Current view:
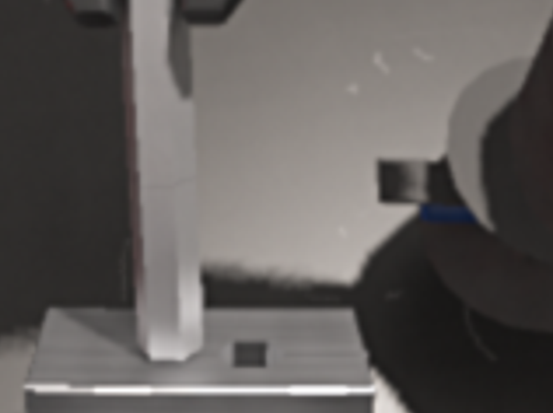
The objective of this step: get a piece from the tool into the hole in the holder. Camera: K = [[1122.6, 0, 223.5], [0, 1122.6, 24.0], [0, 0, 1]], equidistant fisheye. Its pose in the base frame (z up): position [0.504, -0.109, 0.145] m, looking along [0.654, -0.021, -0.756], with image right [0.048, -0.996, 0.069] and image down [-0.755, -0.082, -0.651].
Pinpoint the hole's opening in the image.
(251, 353)
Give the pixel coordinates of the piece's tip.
(171, 349)
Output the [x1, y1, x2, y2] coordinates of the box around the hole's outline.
[219, 340, 283, 367]
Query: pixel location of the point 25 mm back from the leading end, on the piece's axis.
(156, 41)
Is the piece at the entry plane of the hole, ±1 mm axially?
yes
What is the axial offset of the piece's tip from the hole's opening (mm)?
0.2 mm
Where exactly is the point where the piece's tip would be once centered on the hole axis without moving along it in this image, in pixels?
(251, 351)
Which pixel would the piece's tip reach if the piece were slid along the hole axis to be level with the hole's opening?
(171, 352)
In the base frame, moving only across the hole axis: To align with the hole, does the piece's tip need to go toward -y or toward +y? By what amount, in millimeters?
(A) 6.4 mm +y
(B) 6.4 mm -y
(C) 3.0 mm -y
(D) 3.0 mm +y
B
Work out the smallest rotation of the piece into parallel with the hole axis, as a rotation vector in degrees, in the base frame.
[2, 0, -1]
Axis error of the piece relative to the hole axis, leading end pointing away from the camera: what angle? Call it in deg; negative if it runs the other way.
0
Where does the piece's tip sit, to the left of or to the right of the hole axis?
left
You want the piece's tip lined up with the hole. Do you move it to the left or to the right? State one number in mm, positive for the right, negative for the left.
6.4
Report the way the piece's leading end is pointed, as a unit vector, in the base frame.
[-0.61, -0.11, -0.78]
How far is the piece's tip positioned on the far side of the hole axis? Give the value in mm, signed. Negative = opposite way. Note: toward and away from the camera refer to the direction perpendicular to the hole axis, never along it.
0.2
